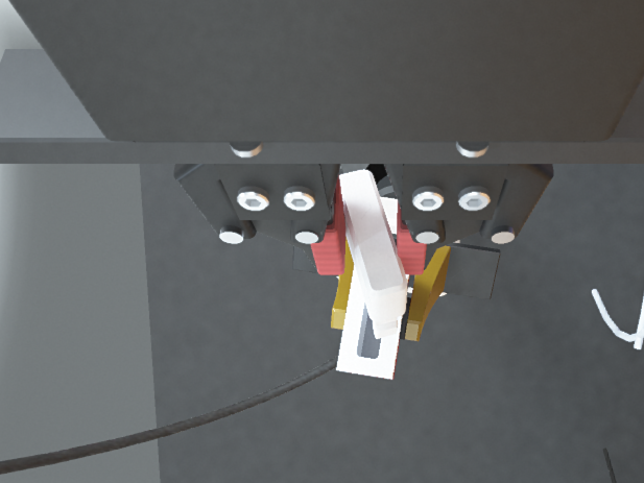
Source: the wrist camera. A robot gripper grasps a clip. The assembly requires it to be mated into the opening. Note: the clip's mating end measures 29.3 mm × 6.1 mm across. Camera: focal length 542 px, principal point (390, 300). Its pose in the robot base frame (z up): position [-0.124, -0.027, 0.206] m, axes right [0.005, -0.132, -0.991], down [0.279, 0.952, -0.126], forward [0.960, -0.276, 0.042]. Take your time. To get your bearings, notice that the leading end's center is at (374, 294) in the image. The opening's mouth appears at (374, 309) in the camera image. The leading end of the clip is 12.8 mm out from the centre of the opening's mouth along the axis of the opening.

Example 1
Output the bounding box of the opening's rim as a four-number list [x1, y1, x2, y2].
[355, 261, 393, 359]
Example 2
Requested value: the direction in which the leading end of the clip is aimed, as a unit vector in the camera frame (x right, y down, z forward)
[0.00, 0.40, 0.91]
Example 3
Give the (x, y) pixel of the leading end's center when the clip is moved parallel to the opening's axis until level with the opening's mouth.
(376, 301)
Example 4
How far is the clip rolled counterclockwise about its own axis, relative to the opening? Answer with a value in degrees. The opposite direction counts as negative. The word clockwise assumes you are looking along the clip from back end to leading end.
25
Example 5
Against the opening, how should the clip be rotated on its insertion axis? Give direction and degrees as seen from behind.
Clockwise 25°
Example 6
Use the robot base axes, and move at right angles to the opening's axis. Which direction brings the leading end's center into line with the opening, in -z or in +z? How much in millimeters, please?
0.1 mm +z
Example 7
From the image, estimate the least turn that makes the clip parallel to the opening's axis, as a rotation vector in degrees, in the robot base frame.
[0, -1, -15]
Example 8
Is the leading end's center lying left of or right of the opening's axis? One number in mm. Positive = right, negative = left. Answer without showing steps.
0.5
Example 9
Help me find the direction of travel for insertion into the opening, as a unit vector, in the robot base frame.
[0.99, -0.13, 0.00]
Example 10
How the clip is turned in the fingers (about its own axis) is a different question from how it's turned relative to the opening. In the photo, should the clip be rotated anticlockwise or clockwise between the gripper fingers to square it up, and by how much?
It should be rotated 16° clockwise between the fingers.
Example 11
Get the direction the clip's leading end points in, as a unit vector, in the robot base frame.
[0.99, 0.13, -0.01]
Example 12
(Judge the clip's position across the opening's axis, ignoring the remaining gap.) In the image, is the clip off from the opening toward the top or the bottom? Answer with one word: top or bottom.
top
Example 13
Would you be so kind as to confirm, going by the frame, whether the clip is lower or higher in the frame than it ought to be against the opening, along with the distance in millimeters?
Higher, 2.6 mm
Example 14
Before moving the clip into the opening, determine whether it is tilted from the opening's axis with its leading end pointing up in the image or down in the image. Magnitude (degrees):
15° down
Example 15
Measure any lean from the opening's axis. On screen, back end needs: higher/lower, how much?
Lower, 15°
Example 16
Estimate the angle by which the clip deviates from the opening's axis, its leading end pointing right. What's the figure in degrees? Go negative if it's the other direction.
-1
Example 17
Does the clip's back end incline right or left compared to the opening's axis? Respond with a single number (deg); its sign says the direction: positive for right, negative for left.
1
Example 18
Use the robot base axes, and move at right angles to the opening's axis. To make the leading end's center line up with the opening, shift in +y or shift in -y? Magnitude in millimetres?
2.6 mm +y
